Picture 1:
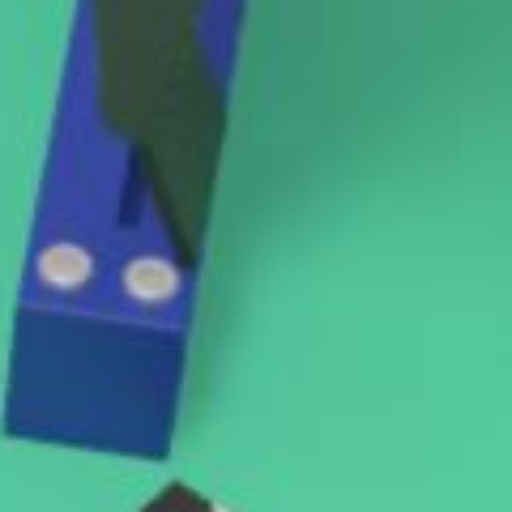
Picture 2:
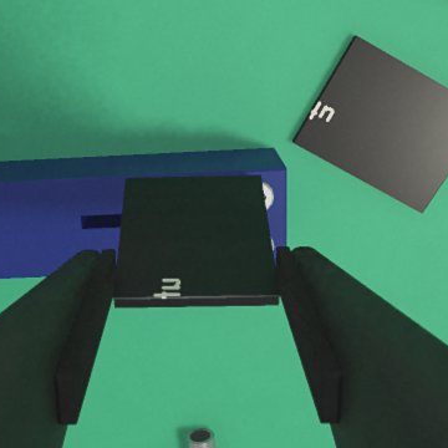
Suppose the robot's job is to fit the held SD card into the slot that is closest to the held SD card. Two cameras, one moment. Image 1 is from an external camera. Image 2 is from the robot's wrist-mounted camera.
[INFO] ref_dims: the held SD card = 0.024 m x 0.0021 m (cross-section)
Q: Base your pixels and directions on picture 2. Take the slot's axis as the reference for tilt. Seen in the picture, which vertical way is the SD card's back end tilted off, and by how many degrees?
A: Down, 21°
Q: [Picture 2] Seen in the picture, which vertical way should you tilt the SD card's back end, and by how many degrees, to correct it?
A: Up, 21°
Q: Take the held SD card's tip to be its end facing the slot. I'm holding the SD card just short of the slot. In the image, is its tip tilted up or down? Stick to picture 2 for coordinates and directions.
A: Up
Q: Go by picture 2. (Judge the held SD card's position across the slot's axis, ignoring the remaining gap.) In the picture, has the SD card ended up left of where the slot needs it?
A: No
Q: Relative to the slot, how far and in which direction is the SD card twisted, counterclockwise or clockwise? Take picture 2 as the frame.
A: It's twisted 2° clockwise.
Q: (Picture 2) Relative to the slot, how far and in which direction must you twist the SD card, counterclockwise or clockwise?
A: Twist it 2° counterclockwise.
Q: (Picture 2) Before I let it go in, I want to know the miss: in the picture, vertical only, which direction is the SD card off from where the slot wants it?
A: Up
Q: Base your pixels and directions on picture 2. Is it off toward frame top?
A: Yes
